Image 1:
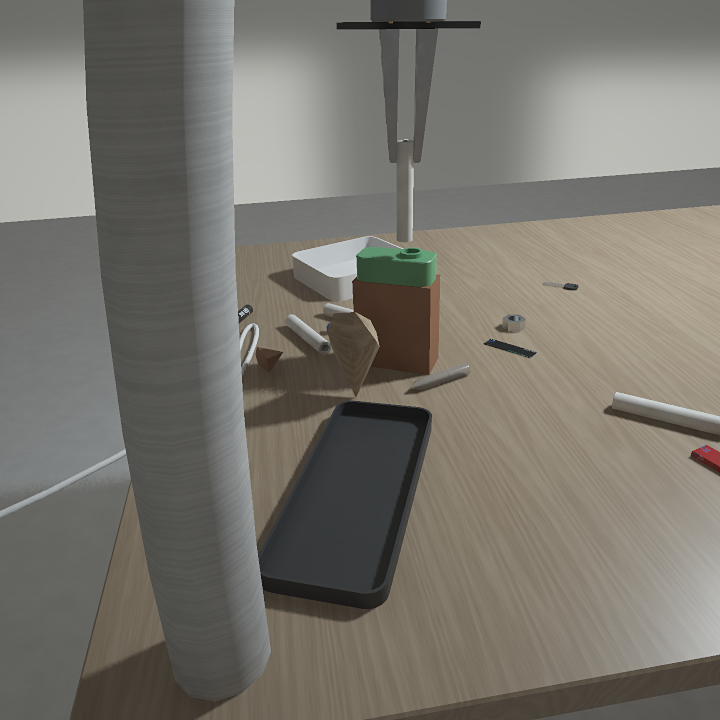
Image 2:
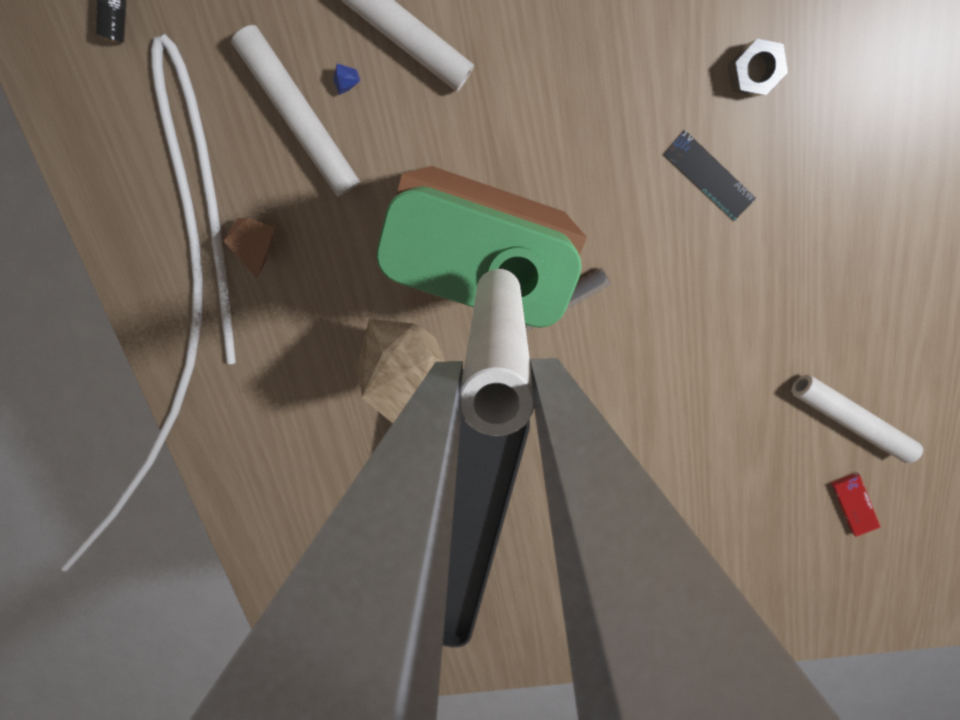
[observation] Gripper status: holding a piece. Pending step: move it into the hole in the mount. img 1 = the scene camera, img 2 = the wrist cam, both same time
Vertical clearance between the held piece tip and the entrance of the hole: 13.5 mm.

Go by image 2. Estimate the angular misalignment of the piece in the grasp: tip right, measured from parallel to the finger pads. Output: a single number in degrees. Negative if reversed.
1
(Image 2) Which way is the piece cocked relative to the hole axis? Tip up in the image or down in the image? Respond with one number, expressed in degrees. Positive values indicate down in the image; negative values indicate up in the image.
0
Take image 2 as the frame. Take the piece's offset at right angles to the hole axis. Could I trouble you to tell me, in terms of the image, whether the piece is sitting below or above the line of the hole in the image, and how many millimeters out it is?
Below, 2 mm
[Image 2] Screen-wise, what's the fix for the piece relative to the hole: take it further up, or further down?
Take it further up on the screen.
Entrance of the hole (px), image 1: [411, 251]
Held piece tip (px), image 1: [404, 239]
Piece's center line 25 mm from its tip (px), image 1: [404, 216]
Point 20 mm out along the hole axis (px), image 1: [411, 233]
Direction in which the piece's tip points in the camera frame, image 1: [0.03, 0.88, 0.47]
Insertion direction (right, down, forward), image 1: [0.04, 0.88, 0.47]
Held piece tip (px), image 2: [498, 290]
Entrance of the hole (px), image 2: [517, 277]
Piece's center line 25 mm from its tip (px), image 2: [498, 308]
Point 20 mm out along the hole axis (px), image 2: [518, 289]
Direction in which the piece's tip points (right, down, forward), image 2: [0.04, -0.37, 0.93]
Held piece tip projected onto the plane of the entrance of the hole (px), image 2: [498, 282]
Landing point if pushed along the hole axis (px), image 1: [404, 251]
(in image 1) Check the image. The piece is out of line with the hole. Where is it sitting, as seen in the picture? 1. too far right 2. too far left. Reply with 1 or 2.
2
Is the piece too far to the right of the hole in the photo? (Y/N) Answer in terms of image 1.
N
